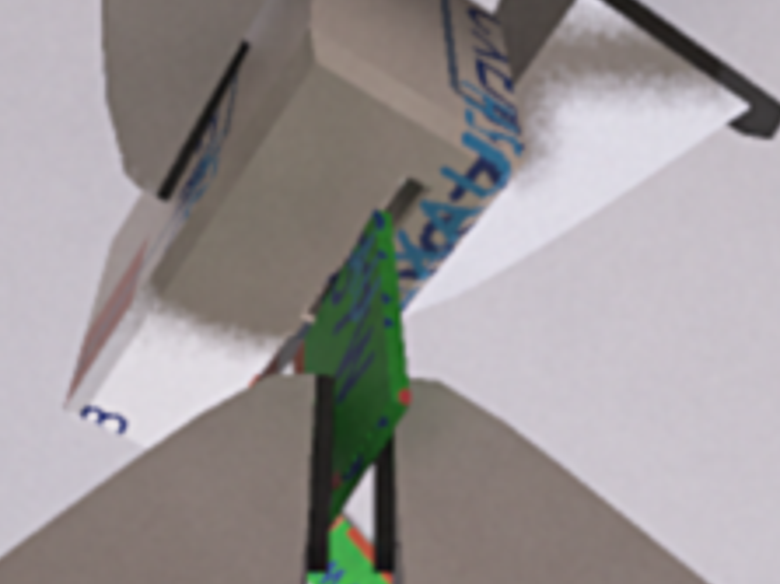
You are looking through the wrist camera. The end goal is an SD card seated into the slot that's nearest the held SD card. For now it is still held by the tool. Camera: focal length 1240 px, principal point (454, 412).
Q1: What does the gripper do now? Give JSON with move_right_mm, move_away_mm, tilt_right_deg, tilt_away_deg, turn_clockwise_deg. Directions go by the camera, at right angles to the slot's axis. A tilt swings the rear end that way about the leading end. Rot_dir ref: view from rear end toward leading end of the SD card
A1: {"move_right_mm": 2.8, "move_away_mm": 3.7, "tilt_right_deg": -3, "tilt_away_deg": -2, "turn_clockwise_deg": 8}
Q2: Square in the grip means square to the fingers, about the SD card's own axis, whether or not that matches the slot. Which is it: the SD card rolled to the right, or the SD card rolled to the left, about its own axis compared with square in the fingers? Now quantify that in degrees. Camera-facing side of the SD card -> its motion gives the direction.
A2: Right, 22.7°
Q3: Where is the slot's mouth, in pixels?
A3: (363, 254)
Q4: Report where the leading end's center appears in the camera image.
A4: (339, 289)
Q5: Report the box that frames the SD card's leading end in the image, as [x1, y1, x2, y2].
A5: [292, 207, 391, 364]
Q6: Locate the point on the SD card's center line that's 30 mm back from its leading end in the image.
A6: (348, 470)
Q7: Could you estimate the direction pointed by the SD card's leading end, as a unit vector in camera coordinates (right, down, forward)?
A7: [-0.10, -0.67, 0.73]
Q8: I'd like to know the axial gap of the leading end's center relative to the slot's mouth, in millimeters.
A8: 13.2 mm
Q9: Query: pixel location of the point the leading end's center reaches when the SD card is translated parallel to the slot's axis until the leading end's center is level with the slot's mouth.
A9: (341, 229)
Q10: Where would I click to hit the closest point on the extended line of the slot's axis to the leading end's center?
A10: (363, 316)
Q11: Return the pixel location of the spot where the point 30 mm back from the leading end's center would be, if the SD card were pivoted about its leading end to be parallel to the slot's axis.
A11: (334, 464)
